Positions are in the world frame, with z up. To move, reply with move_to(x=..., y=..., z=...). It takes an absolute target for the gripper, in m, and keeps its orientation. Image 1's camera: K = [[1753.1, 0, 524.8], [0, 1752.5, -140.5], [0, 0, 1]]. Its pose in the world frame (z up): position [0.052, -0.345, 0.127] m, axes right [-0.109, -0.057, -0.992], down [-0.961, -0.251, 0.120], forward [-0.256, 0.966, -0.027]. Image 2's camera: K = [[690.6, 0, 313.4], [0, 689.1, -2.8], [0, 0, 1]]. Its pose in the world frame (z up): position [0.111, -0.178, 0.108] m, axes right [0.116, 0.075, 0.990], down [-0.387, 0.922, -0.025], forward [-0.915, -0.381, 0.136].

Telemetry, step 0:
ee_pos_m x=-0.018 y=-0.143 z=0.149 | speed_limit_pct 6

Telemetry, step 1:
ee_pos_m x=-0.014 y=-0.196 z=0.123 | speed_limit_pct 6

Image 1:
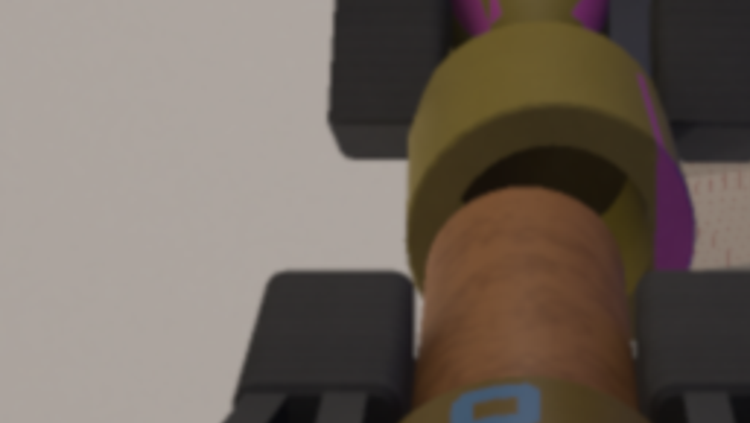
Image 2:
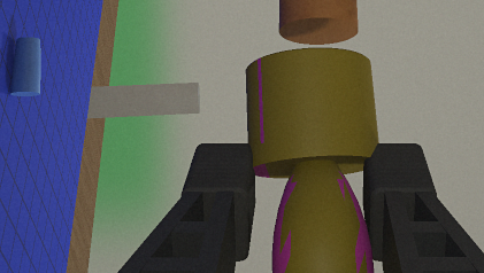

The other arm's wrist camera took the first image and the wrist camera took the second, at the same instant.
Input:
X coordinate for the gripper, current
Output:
-0.014
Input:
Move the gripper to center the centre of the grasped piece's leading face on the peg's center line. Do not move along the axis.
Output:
move_to(x=-0.013, y=-0.196, z=0.125)
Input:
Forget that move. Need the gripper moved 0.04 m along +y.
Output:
move_to(x=-0.014, y=-0.156, z=0.123)
